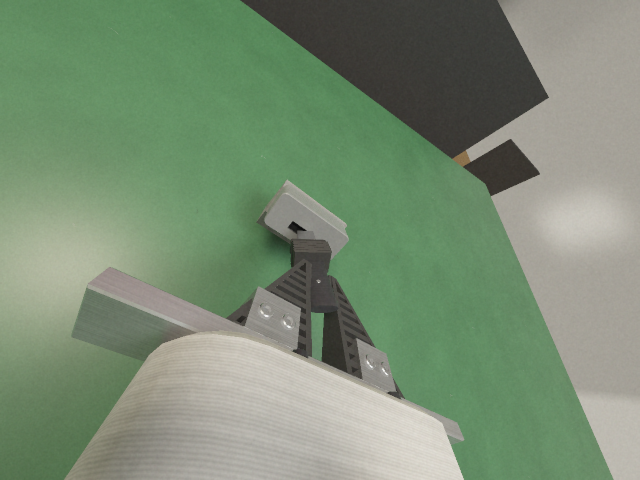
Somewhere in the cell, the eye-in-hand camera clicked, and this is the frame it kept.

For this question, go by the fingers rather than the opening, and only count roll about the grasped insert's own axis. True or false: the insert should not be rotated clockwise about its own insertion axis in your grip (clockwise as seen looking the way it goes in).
False
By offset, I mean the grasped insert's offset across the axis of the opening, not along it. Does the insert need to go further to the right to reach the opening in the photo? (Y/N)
N
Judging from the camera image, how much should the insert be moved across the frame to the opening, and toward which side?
5.3 mm toward the left
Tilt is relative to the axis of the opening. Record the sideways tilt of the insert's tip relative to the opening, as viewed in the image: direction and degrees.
Left, 7°
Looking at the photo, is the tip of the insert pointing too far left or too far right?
It's pointing too far left.
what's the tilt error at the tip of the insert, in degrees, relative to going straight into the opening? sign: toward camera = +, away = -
+2°
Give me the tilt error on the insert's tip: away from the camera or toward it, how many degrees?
Toward the camera, 2°
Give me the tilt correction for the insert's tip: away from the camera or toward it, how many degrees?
Away from the camera, 2°
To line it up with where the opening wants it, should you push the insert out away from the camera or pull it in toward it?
Pull in
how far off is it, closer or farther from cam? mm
farther, 2.8 mm
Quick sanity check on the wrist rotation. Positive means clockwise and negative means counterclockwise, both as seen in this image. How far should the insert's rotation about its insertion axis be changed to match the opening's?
31°
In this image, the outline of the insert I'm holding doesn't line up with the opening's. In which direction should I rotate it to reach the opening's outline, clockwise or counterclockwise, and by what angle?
Clockwise, 31°.
